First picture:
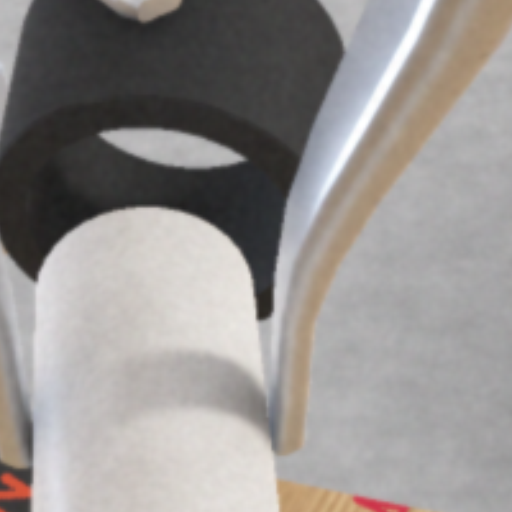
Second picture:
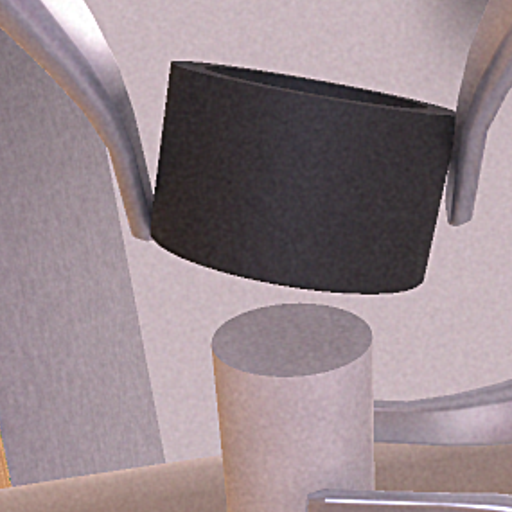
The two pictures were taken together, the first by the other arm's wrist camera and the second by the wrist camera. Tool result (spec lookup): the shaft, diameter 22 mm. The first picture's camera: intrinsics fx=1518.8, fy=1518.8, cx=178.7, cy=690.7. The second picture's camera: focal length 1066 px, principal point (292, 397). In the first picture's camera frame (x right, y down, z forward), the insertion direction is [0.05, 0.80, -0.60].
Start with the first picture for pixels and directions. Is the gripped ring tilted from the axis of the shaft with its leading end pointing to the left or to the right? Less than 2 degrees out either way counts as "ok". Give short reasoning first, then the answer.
Leading end at (160, 228)
20 mm back along its center line: (181, 86)
If it were straight, that would be at (153, 120)
The difference has a component of 29.6 px to the right
At about 8.9 px/mm, that's 29.6 / 8.9 = 3.3 mm
Its rear end leans asin(3.3 / 20) = 9° that way, so its leading end points to the left
Final answer: left
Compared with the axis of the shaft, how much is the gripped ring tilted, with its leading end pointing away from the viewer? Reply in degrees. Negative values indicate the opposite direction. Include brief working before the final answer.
Leading end at (160, 228)
20 mm back along its center line: (181, 86)
If it were straight, that would be at (153, 120)
The difference has a component of 36.8 px toward the viewer
At about 8.1 px/mm, that's 36.8 / 8.1 = 4.5 mm
Its rear end leans asin(4.5 / 20) = 13° that way, so its leading end points away from the viewer
Final answer: 13
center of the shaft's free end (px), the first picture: (144, 300)
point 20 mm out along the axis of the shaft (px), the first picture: (138, 182)
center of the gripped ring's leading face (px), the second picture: (287, 254)
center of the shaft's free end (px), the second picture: (291, 337)
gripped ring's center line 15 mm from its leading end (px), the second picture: (307, 140)
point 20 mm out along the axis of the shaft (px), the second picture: (284, 197)
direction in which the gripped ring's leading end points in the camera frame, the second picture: [-0.17, 0.93, 0.33]
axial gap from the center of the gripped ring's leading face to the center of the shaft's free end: 11.4 mm
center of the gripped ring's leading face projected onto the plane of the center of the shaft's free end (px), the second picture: (291, 331)
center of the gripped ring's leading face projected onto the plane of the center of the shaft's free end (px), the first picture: (164, 298)
